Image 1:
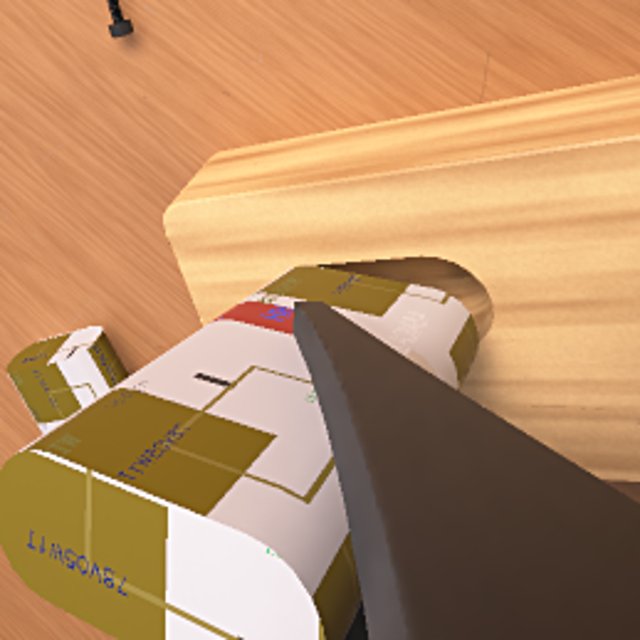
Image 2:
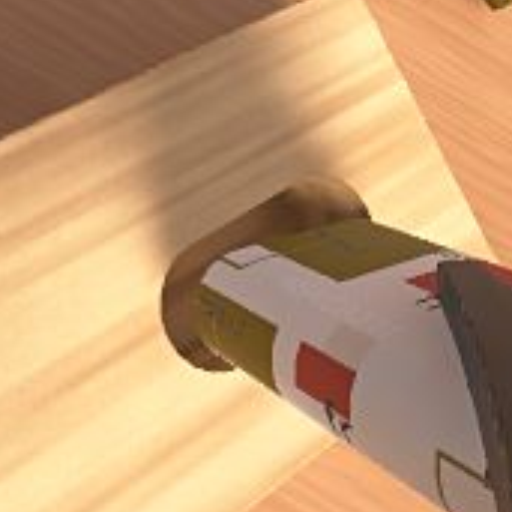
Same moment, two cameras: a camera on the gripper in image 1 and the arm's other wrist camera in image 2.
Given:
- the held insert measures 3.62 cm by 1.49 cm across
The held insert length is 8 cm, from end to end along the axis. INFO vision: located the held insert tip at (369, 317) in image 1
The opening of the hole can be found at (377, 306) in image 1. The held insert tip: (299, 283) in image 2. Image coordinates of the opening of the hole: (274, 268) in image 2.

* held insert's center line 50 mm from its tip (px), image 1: (261, 434)
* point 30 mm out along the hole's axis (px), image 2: (376, 260)
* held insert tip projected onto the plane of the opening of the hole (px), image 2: (277, 284)
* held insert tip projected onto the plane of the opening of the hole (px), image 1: (376, 294)

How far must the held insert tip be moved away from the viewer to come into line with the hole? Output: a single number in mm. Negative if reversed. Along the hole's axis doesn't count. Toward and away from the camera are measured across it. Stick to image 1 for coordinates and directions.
+2

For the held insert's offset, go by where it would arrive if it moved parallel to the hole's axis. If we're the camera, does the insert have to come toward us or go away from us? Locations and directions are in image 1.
away from us

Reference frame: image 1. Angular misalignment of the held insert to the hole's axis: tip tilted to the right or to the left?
right

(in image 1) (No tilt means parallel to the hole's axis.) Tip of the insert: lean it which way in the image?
Left

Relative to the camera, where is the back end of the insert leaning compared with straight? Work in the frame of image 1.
Toward the camera

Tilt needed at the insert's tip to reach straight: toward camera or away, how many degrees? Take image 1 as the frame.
Toward, 16°

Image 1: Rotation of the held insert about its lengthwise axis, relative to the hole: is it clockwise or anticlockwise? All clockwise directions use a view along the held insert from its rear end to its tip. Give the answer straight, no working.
clockwise

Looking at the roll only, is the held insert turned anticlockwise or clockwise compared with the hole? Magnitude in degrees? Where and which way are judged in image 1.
clockwise, 15 degrees
